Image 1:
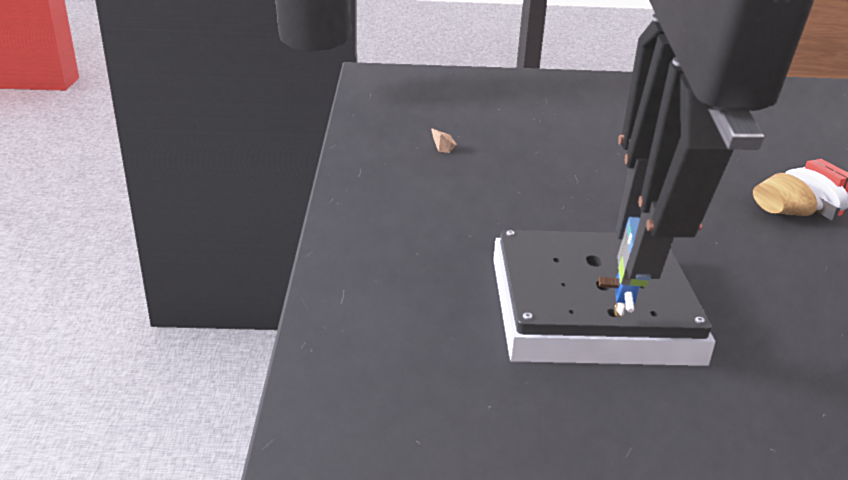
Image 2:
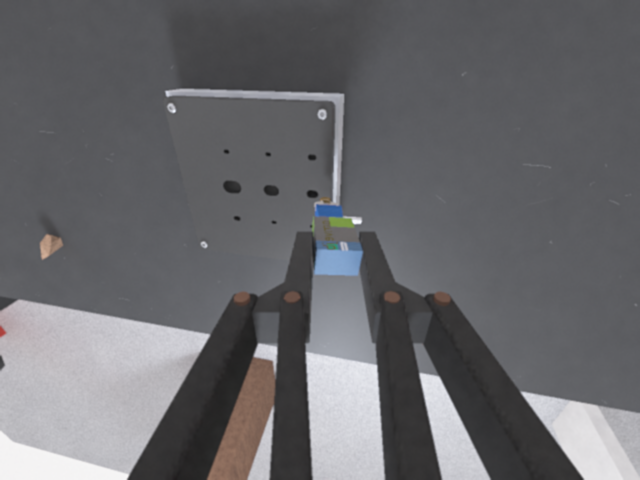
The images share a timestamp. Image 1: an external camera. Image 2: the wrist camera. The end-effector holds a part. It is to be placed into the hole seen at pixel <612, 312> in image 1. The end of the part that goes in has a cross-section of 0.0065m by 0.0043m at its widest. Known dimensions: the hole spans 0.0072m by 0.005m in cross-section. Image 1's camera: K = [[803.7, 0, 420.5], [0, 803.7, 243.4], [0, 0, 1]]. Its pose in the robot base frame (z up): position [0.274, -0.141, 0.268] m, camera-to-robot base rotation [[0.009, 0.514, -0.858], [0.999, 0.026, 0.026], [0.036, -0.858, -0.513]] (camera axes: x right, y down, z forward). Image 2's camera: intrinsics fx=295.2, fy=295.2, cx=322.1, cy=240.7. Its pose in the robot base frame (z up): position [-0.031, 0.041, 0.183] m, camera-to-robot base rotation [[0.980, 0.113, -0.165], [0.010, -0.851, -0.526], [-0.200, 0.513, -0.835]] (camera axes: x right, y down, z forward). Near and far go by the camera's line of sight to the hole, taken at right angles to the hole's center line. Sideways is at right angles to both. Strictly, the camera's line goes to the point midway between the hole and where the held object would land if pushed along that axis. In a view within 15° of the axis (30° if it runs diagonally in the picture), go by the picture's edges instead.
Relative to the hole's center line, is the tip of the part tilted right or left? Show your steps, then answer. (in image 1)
Tip at (618, 312)
20 mm back along its center line: (626, 287)
If it were straight, that would be at (625, 279)
The difference has a component of 3.0 px right
At about 2.08 px/mm, that's 3.0 / 2.08 = 1.4 mm
Its tail end leans asin(1.4 / 20) = 4° that way, so its tip points left
Answer: Left
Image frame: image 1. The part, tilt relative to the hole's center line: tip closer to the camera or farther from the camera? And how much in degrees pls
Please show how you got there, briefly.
Tip at (618, 312)
20 mm back along its center line: (626, 287)
If it were straight, that would be at (625, 279)
The difference has a component of 5.7 px closer to the camera
At about 1.06 px/mm, that's 5.7 / 1.06 = 5.4 mm
Its tail end leans asin(5.4 / 20) = 16° that way, so its tip points farther from the camera
Answer: Farther, 16°
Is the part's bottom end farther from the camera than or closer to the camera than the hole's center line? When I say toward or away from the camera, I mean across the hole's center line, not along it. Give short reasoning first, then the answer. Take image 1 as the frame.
Image 1: tip at (618, 312), hole at (612, 312)
Image 2: tip at (325, 200), hole at (312, 194)
Let g be the gap along the axis, d the offset away from image 1's camera, and s the offset to the right in image 1
s ≈ 2.9 mm
In image 1 it looks 0.9 mm out along the axis: 0.83 g + 0.56 d = 0.9
In image 2 it looks 8.1 mm across the axis (right is positive): -0.98 d - 0.18 s = 8.1
Solving: g = 7.0 mm, d = -8.8 mm
Answer: Closer
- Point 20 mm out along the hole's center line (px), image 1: (618, 281)
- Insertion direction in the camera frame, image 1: [-0.04, 0.86, 0.51]
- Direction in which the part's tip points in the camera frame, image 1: [-0.02, 0.68, 0.73]
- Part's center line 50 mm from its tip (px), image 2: (335, 250)
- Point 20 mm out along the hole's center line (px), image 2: (303, 208)
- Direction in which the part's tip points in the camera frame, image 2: [-0.08, -0.54, 0.84]
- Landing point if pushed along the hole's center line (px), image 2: (327, 195)
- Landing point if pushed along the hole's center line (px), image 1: (616, 323)
